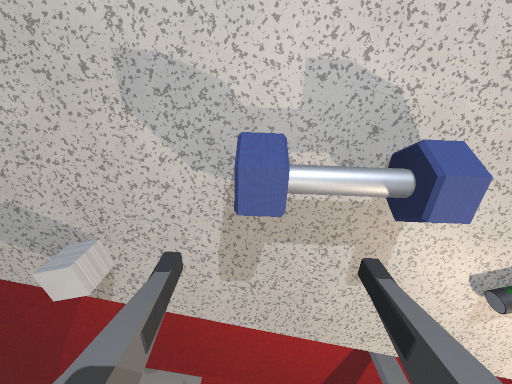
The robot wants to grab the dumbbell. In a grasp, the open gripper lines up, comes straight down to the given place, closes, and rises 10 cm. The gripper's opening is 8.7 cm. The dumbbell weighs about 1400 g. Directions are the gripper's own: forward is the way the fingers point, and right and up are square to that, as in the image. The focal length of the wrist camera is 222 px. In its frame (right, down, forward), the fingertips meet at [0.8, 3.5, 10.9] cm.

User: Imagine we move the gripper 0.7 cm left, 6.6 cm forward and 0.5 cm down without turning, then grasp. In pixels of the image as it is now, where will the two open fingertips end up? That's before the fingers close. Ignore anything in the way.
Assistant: [200, 206] and [312, 210]

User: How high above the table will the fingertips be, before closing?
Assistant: 4.9 cm

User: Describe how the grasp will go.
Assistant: It slips out of the fingers as they lift.

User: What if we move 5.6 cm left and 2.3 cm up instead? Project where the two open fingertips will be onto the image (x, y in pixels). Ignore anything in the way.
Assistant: [52, 215] and [247, 222]

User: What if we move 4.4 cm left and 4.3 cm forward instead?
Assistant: [135, 214] and [266, 219]

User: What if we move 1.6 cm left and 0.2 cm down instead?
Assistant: [151, 263] and [326, 269]

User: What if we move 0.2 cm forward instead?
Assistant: [183, 257] and [357, 263]

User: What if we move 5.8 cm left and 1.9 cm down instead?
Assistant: [74, 285] and [241, 290]

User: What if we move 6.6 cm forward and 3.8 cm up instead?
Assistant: [206, 151] and [331, 156]

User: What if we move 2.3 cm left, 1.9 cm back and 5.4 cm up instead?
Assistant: [74, 162] and [351, 173]

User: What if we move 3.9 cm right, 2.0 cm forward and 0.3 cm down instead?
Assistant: [261, 244] and [410, 249]
